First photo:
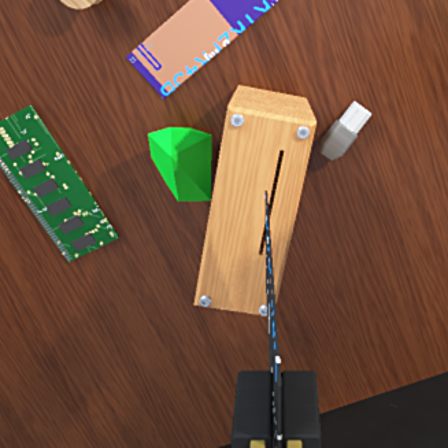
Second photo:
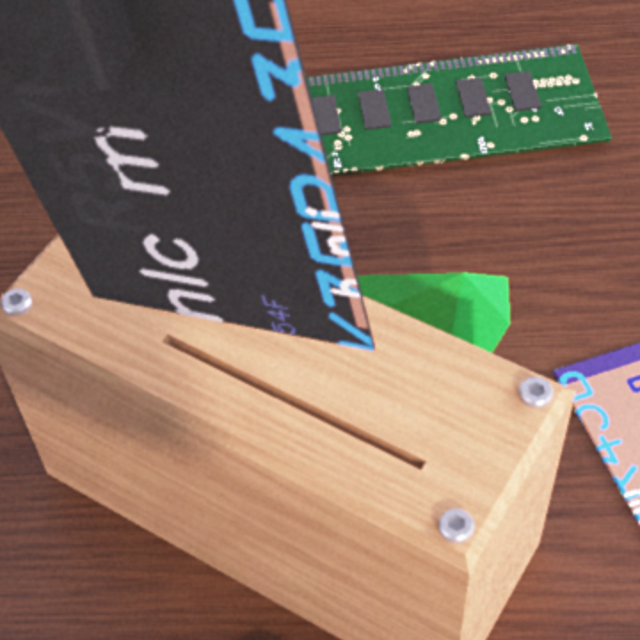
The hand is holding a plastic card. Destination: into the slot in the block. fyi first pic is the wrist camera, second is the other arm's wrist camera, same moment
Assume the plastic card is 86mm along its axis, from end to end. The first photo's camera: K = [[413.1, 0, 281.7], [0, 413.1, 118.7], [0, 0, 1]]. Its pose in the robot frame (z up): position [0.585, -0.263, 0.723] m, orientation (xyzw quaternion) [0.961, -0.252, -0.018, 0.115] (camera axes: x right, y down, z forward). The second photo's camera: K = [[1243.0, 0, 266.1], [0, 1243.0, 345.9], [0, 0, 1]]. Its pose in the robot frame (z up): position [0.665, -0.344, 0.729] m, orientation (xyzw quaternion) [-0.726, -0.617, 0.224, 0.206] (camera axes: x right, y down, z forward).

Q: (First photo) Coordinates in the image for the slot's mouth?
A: (271,204)

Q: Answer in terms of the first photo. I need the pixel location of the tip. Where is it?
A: (266,243)

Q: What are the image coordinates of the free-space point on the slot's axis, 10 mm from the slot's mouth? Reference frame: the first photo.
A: (270,213)

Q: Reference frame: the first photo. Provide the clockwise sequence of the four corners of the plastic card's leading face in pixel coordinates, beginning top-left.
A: (265,193), (267,193), (267,288), (265,288)

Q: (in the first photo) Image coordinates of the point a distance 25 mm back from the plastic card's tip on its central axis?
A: (269,284)

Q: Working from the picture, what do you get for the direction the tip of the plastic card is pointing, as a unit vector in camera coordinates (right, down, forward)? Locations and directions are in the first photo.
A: [-0.07, -0.36, 0.93]

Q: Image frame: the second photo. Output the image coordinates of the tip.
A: (227,321)

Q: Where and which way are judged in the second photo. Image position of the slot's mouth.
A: (288,399)

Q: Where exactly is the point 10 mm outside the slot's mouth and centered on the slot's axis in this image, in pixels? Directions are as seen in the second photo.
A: (285,368)

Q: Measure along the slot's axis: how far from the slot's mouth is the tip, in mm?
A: 16.4 mm

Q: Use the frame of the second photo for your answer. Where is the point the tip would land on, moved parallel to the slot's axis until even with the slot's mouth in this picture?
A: (236,374)

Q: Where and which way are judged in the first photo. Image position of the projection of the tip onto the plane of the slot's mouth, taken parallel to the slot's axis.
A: (267,225)

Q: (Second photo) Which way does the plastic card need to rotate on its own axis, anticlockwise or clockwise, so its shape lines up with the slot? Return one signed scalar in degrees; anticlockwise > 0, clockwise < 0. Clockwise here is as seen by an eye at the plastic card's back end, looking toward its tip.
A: -11

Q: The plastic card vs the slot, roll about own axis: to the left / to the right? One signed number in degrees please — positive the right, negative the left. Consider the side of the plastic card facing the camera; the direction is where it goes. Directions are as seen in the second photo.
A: 11

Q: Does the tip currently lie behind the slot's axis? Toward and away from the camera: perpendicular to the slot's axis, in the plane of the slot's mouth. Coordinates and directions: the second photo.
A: yes

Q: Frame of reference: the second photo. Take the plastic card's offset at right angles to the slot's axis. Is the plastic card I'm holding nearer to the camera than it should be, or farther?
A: It's farther than it should be.

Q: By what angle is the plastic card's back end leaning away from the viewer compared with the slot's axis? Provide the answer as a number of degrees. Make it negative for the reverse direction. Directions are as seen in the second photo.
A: 1

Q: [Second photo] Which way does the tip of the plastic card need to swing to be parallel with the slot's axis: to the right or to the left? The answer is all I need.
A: left

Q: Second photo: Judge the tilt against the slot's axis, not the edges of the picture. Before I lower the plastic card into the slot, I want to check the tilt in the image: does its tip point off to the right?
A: Yes
